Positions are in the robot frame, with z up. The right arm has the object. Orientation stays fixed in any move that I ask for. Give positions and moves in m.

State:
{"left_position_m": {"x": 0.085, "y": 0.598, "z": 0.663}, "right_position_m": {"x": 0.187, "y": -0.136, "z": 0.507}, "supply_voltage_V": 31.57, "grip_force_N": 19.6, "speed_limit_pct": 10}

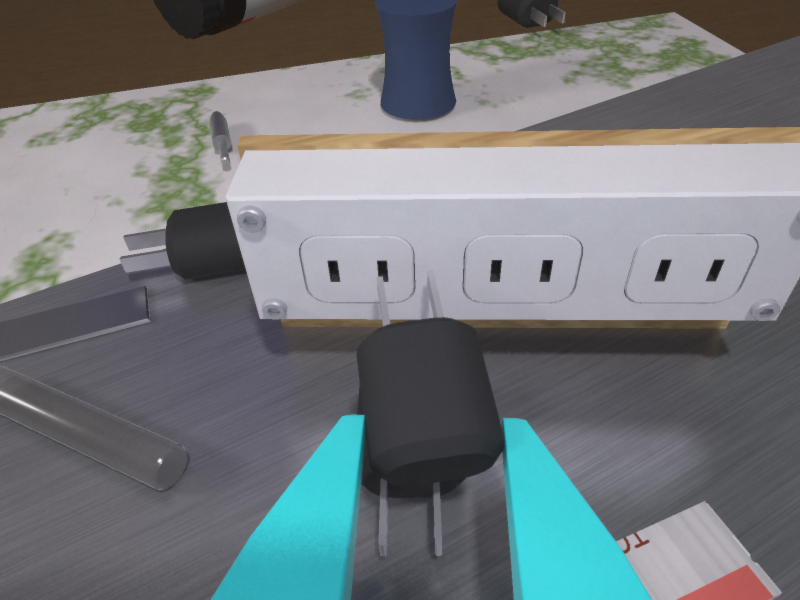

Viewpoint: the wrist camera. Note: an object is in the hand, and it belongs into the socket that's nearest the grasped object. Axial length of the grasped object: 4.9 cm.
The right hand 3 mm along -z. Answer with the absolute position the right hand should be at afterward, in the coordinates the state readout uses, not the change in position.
{"x": 0.187, "y": -0.136, "z": 0.504}
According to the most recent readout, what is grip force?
19.6 N
